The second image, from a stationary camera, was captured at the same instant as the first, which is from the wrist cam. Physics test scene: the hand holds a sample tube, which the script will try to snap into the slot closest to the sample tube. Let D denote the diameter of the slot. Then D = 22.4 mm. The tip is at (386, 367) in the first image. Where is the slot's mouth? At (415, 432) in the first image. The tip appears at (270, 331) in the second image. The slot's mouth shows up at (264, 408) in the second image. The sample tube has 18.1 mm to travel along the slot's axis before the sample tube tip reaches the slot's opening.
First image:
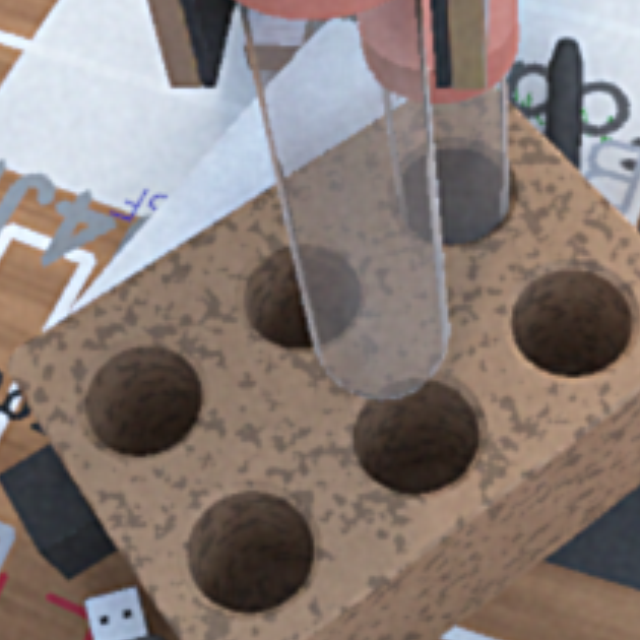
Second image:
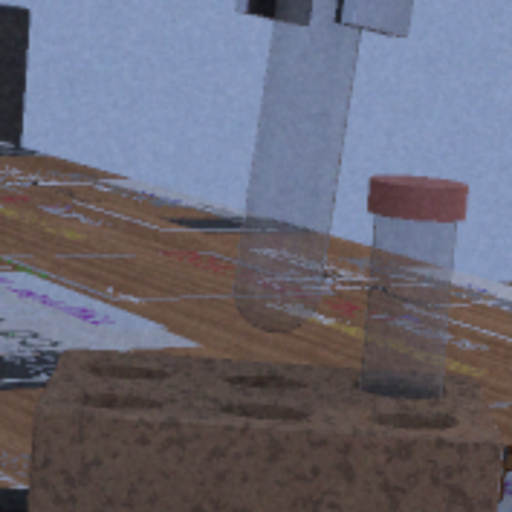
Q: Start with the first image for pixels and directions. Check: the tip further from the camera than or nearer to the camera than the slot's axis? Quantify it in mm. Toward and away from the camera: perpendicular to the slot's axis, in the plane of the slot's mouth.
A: Further, 5.0 mm

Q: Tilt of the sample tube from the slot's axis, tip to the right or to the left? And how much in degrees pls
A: Left, 1°

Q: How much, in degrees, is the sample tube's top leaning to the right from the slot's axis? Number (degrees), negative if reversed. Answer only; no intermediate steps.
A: 1

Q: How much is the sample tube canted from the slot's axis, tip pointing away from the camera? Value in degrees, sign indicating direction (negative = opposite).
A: -7

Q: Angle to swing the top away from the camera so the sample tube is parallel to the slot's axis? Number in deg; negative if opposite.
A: -7

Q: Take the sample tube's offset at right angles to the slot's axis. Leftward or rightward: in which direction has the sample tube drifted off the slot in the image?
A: Leftward

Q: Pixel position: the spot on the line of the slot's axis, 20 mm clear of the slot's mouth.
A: (406, 386)

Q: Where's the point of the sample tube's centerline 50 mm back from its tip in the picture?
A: (355, 172)

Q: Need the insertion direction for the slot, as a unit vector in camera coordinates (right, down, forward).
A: [0.00, 0.61, 0.79]

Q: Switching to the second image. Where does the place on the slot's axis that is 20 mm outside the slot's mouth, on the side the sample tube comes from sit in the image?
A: (271, 328)

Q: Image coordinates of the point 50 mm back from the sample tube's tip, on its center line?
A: (301, 132)

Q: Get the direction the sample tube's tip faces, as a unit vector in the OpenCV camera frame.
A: [-0.15, 0.99, 0.01]

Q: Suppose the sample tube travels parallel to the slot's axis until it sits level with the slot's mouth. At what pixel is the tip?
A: (264, 403)

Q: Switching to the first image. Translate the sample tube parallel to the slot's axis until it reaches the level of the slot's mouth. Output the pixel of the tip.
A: (395, 409)

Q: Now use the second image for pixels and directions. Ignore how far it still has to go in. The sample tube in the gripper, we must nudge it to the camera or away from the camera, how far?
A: To the camera, 5.6 mm.
